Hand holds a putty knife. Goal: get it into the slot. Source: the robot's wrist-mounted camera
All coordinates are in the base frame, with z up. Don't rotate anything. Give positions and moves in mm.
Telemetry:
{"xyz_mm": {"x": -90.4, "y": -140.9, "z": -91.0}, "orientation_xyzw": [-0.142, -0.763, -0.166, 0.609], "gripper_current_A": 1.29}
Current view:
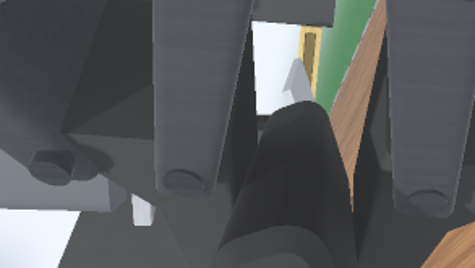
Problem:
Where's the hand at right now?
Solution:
{"x": -90.4, "y": -140.9, "z": -91.0}
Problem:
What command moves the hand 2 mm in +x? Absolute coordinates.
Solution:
{"x": -88.4, "y": -140.9, "z": -91.0}
